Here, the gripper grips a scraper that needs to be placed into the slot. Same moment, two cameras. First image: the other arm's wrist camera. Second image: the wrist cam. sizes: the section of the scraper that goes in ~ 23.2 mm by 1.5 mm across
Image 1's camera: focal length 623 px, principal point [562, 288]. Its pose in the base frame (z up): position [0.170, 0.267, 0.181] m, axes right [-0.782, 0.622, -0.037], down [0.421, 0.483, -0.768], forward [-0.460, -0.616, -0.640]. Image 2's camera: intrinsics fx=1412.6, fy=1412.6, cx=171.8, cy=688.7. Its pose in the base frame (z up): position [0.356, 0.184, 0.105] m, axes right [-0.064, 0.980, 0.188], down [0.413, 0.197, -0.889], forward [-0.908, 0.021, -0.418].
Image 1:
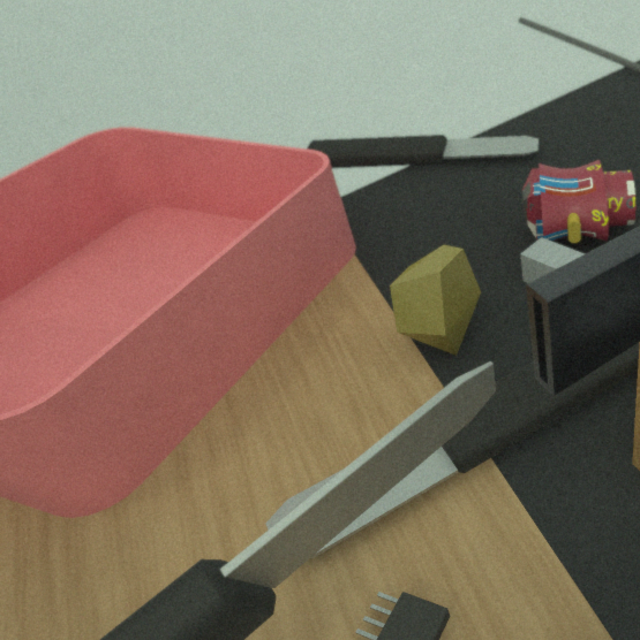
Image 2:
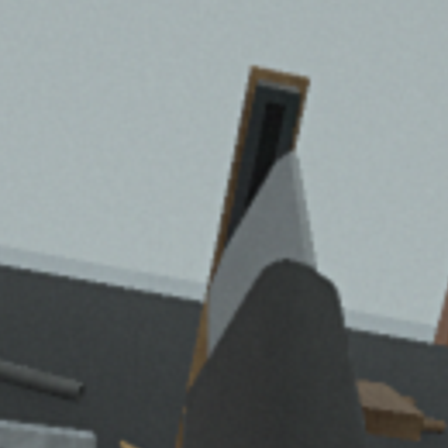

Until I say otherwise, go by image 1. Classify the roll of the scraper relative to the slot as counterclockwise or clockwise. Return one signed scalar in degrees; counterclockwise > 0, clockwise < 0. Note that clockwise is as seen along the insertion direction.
-19

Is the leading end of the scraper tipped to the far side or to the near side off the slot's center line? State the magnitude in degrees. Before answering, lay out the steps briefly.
If it were straight, the scraper would be seen about 72° from end-on
It's seen about 77° from end-on
Its back end leans 77 - 72 = 5° to the far side, so its leading end points to the near side
So: 5° to the near side

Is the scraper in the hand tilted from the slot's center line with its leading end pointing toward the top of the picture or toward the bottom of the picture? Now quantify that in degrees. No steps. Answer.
9° up

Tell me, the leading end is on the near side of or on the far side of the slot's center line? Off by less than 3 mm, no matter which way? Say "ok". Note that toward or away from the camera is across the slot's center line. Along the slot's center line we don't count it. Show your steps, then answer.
Leading end at [493, 376], slot at [540, 343]
Gap along the axis ≈ 12.3 mm
Pushed straight in, it lands at [539, 349]
Its miss has a component of 4.0 px to the far side
Scale that way ≈ 1.79 px/mm
Offset = 4.0 / 1.79 = 2.2 mm
So: ok

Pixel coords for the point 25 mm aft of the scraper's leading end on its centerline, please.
[396, 457]

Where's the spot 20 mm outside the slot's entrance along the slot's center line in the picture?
[462, 388]

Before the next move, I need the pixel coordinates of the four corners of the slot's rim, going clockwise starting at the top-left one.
[532, 296], [541, 303], [548, 385], [539, 377]

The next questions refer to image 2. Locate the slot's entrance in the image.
[259, 185]

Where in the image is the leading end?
[251, 209]

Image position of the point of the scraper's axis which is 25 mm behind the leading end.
[254, 262]

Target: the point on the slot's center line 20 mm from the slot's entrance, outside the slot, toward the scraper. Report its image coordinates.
[258, 198]

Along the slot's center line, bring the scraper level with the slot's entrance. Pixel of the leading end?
[252, 201]

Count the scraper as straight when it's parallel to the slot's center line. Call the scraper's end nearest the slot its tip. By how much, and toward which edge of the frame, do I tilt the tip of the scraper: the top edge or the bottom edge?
11° toward the bottom edge

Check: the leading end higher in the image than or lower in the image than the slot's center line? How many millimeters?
2.3 mm lower

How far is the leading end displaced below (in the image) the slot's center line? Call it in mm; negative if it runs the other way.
2.3
